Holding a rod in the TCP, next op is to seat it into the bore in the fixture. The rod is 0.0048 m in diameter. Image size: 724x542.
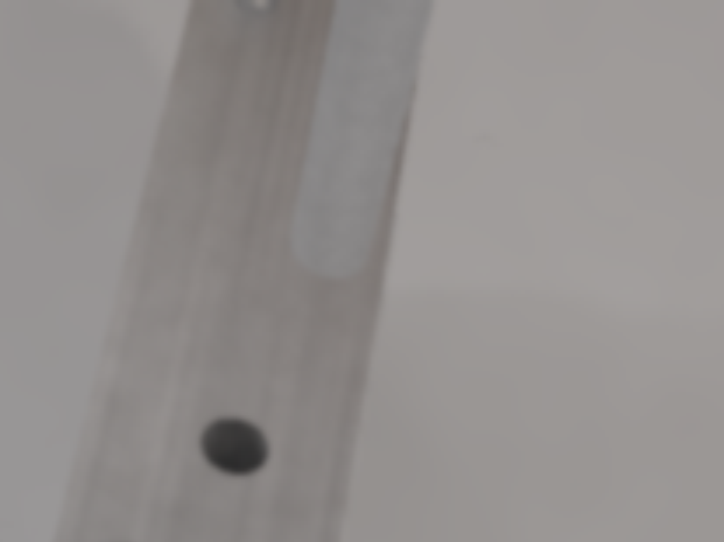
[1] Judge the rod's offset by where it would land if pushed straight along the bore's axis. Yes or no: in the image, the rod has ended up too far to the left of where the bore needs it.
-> No
